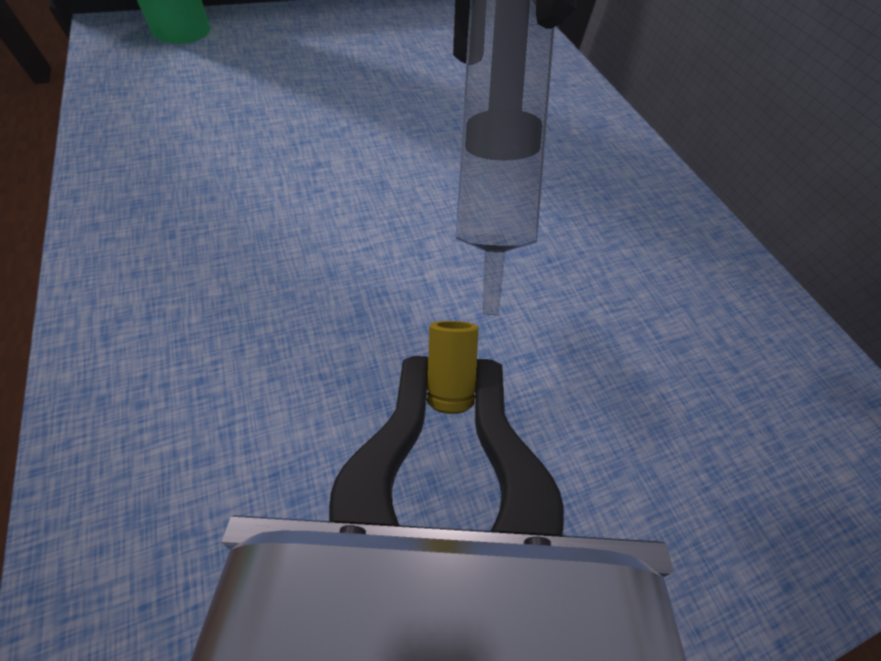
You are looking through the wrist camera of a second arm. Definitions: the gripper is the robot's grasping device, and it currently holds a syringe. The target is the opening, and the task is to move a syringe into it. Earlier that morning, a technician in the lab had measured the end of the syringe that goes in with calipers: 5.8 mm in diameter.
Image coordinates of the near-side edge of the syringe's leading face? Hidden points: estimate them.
(490, 314)
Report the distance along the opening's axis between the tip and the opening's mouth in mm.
2.7 mm
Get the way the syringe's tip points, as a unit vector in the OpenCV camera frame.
[-0.06, 0.99, 0.09]
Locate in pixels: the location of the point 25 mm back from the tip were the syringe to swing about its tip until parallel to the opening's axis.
(496, 224)
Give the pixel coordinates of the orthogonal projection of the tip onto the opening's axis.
(454, 315)
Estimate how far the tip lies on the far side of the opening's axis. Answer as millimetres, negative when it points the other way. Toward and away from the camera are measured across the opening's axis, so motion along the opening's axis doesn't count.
4.9
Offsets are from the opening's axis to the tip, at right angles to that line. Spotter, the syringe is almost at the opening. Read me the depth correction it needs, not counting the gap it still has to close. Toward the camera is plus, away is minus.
+4.9 mm
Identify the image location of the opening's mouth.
(454, 325)
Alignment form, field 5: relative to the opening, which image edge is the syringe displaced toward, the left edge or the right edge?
Right edge
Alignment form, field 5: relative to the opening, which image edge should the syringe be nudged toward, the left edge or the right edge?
Left edge
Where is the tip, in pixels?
(490, 314)
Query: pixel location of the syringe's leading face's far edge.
(490, 314)
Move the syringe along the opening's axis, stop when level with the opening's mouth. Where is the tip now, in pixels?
(489, 323)
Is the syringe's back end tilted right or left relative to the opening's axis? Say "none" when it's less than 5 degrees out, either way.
none
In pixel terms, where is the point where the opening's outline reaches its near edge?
(453, 328)
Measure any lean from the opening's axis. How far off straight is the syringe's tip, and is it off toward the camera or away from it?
7°, toward the camera
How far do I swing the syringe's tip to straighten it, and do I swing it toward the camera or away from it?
7°, away from the camera
